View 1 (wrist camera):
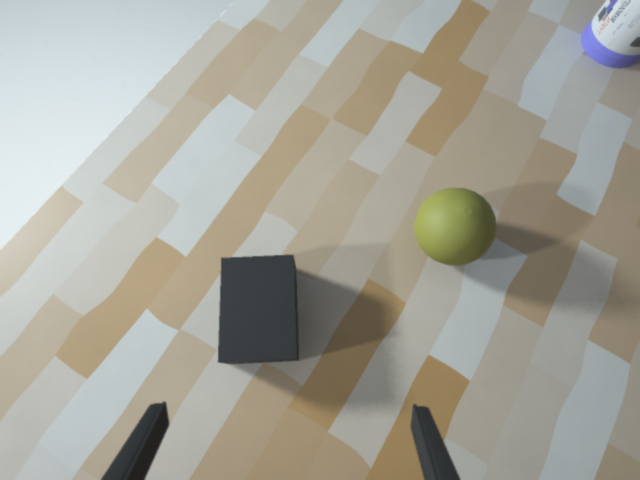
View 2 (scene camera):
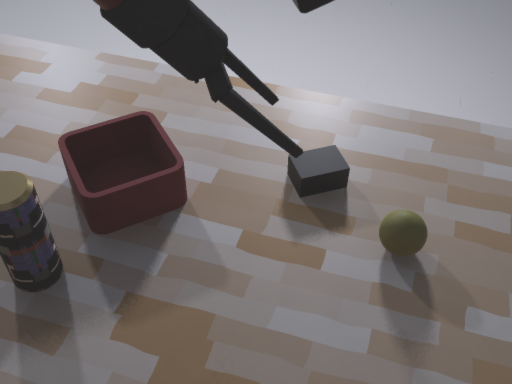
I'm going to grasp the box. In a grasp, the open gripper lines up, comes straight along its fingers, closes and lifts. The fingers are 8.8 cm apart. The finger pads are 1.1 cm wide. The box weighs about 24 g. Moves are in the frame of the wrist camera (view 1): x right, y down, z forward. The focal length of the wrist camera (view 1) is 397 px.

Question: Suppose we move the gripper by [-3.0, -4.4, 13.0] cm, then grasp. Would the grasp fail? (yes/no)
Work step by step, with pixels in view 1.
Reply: Open fingertips: [197, 266] and [324, 267]
Their height above the table: 1.1 cm
Way in: clear.
The fingers overlap it by 3.4 cm from their tips.
Width at the pads: 4.7 cm
Once gripped, the pads press on it head-on.
Weight: about 24 g
Center of mass: [261, 310]
The pads can hold that.
Answer: no
